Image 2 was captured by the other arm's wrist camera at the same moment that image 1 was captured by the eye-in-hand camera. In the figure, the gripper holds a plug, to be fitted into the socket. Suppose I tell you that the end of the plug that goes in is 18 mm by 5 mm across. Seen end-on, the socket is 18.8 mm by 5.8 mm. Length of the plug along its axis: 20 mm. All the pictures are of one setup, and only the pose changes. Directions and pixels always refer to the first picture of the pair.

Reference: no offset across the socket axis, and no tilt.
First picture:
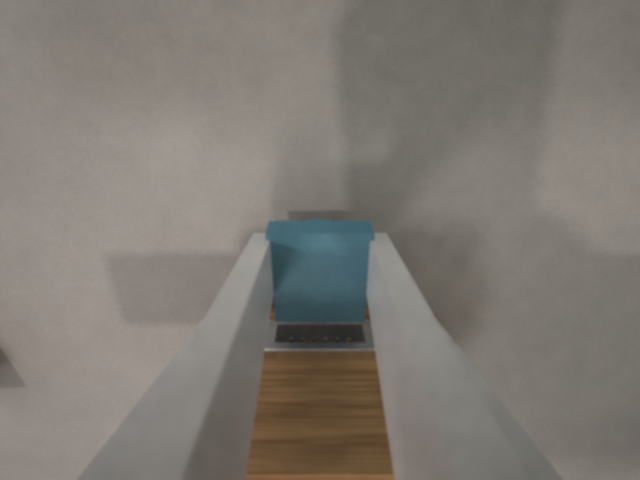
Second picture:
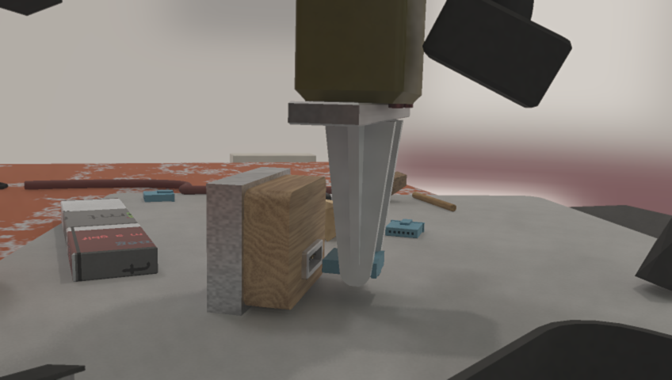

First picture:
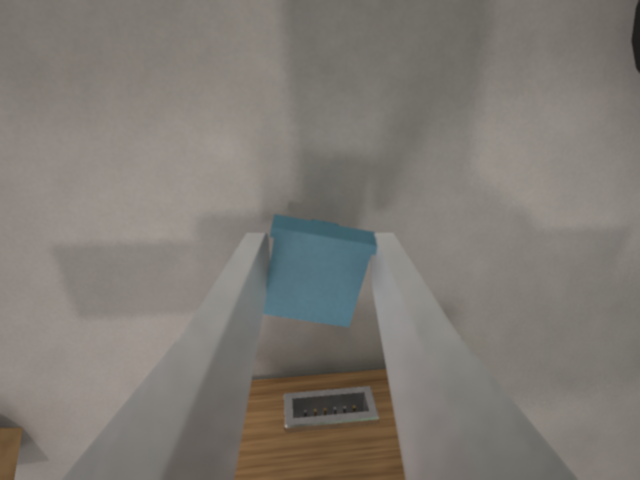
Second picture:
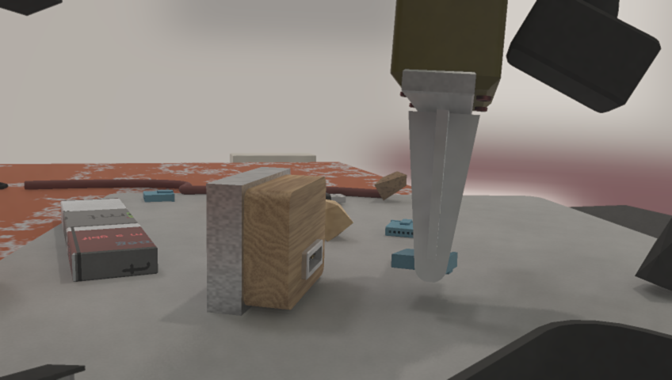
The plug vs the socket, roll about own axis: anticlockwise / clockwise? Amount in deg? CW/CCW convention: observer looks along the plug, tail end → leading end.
clockwise, 6°
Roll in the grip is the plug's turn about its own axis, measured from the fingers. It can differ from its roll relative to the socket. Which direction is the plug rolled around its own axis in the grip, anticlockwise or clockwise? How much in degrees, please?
0°
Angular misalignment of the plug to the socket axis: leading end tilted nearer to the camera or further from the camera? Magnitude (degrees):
further, 1°
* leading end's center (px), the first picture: (305, 313)
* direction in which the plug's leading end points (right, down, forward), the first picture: [-0.19, 0.86, 0.47]

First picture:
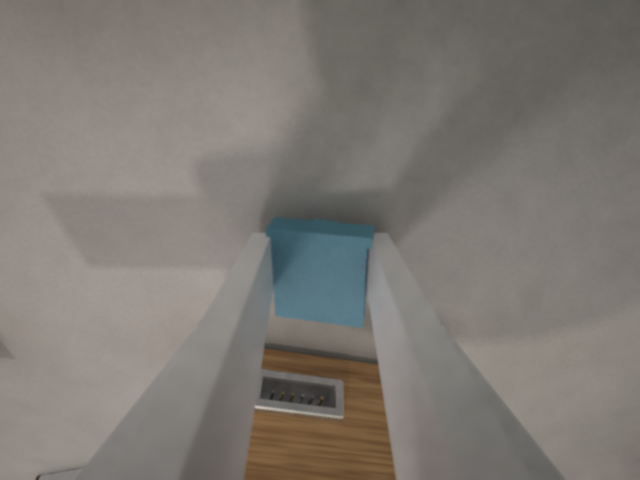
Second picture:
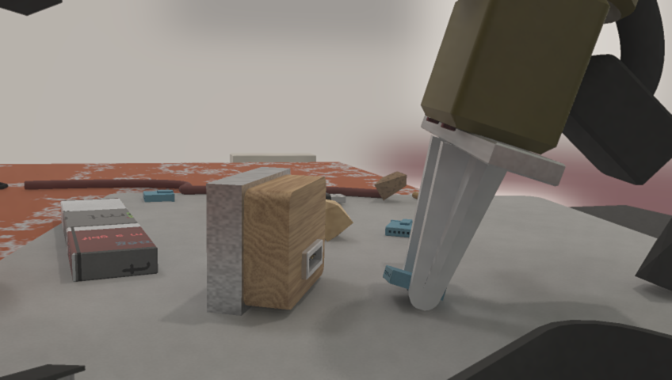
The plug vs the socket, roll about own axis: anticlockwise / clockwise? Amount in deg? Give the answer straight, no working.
clockwise, 12°
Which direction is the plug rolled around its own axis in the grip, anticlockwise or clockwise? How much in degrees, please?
clockwise, 12°
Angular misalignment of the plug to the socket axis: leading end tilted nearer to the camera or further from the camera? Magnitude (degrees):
nearer, 13°
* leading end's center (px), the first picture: (320, 315)
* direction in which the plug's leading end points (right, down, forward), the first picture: [0.00, 0.90, 0.44]

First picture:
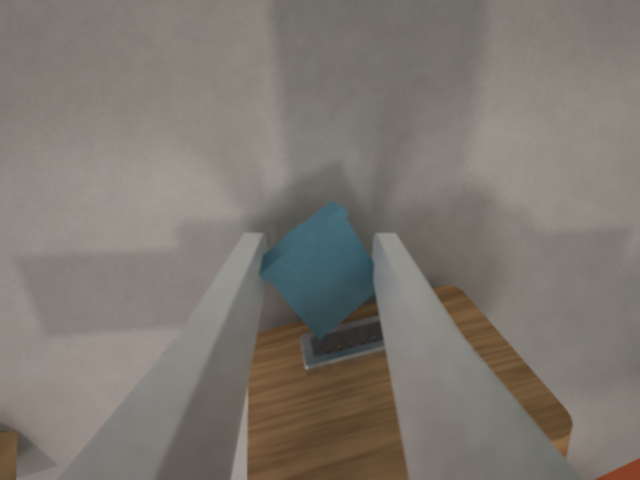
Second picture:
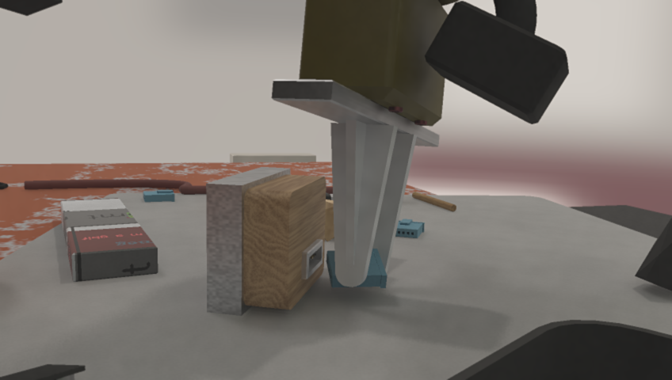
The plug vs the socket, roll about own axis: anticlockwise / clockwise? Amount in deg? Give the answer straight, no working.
anticlockwise, 16°
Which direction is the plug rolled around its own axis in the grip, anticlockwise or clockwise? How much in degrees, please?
anticlockwise, 27°
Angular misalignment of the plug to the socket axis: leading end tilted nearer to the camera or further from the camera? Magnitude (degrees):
further, 3°
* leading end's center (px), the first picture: (348, 306)
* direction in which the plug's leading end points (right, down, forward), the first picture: [0.51, 0.73, 0.46]

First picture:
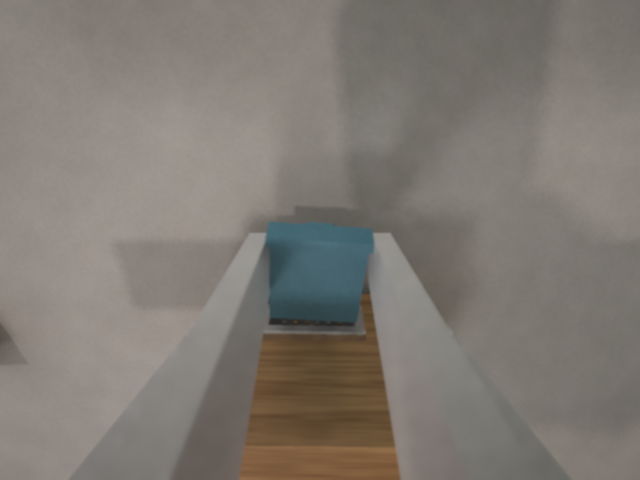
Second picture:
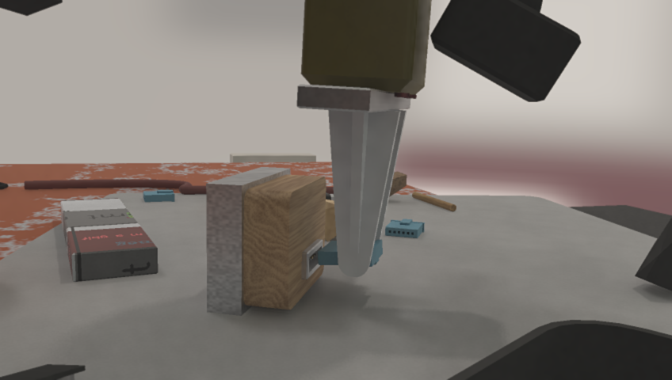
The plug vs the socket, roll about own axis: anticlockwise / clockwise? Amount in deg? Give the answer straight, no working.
0°
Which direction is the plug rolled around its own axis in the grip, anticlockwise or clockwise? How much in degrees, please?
0°
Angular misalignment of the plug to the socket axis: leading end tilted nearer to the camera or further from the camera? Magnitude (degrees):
further, 5°
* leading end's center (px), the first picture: (313, 312)
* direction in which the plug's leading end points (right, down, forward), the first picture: [-0.07, 0.83, 0.55]

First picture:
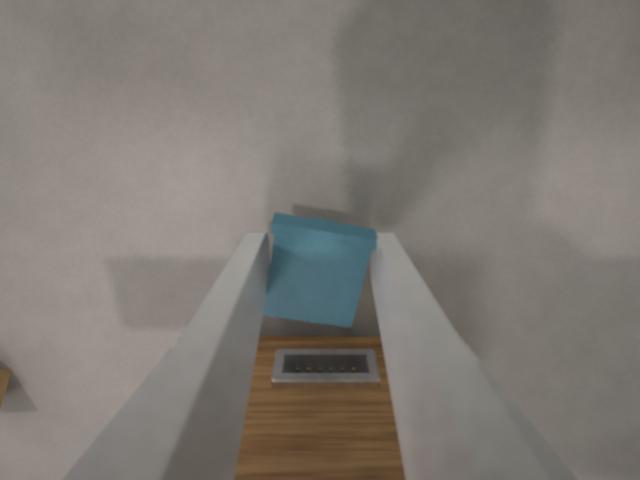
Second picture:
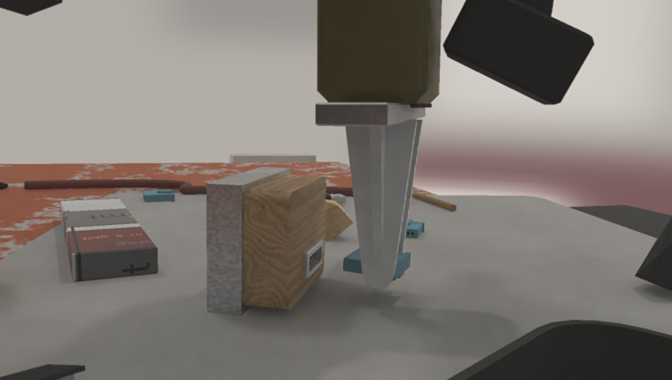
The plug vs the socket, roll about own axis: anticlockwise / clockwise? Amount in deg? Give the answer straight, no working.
anticlockwise, 1°
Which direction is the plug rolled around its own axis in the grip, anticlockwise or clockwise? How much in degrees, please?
anticlockwise, 1°
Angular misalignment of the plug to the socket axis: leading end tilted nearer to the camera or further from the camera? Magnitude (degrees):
nearer, 1°
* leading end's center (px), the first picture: (307, 315)
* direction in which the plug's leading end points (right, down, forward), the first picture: [-0.18, 0.90, 0.40]
